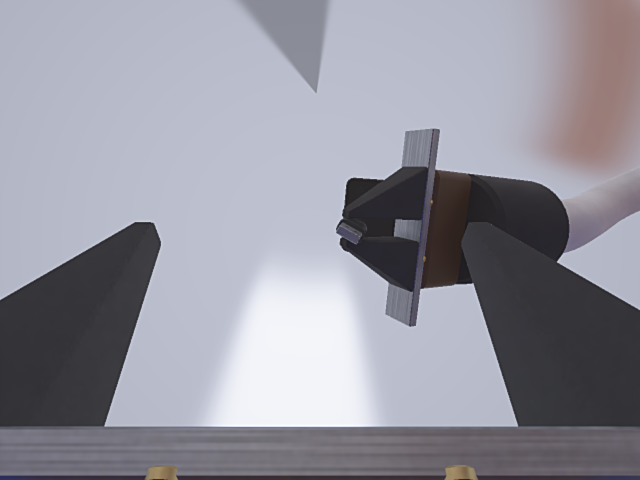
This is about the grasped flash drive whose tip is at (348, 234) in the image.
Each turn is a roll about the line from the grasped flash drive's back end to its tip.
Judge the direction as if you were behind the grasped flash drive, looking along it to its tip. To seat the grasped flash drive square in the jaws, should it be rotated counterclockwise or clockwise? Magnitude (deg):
Clockwise, 24°
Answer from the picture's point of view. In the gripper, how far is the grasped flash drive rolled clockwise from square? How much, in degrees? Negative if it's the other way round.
24
